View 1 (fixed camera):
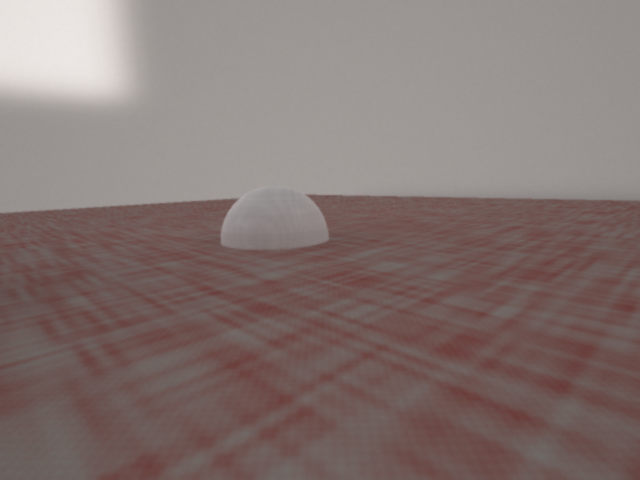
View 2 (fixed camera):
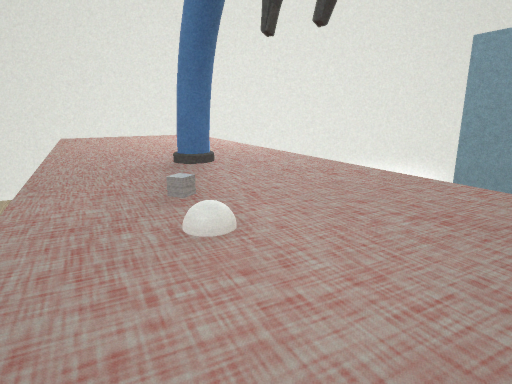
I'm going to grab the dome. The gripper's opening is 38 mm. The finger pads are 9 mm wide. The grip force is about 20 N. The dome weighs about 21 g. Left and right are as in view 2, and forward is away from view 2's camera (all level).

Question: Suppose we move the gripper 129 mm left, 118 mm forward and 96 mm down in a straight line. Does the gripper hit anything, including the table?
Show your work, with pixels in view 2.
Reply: Path of the gripper's tip: (291, 29) to (164, 148)
Height above the table: 163 mm to 67 mm
Nothing is in the way.
Answer: No.
